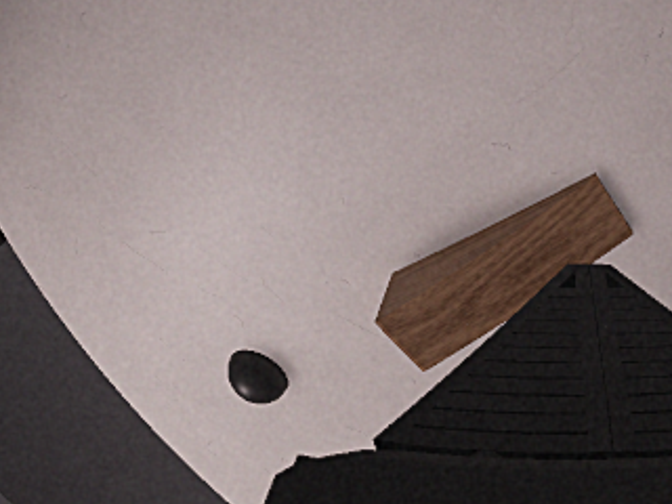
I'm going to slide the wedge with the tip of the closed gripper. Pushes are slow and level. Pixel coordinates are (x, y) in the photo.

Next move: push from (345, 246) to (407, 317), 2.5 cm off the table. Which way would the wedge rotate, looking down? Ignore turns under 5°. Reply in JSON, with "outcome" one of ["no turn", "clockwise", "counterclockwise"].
{"outcome": "counterclockwise"}
